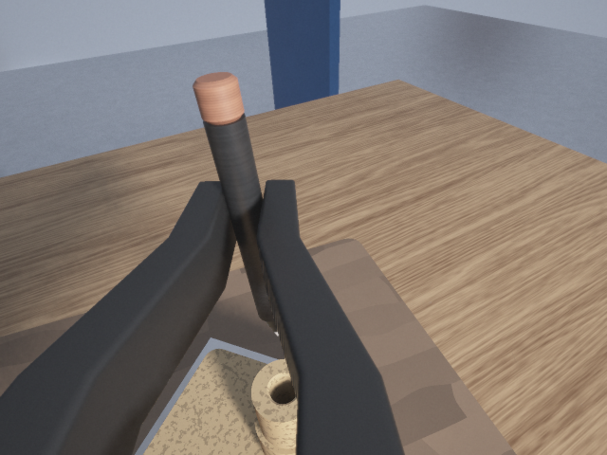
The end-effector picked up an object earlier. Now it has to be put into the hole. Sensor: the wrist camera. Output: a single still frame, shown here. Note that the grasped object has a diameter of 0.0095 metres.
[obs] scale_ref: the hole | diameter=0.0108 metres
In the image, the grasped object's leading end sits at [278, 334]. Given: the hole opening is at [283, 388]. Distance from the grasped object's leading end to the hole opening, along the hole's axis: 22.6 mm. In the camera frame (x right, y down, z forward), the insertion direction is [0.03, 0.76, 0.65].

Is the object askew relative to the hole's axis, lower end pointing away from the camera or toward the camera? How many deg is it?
Toward, 3.2 deg
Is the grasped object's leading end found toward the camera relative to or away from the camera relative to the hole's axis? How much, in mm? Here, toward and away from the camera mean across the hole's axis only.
Away, 9 mm
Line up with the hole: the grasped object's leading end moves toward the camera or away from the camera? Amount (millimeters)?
Toward, 9 mm
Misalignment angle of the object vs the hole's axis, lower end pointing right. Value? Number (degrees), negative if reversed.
3.0
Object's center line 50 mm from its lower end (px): [250, 222]
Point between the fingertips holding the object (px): [251, 208]
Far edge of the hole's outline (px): [281, 375]
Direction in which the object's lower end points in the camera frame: [0.10, 0.78, 0.61]
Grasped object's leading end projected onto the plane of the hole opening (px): [283, 367]
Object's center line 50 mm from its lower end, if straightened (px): [260, 227]
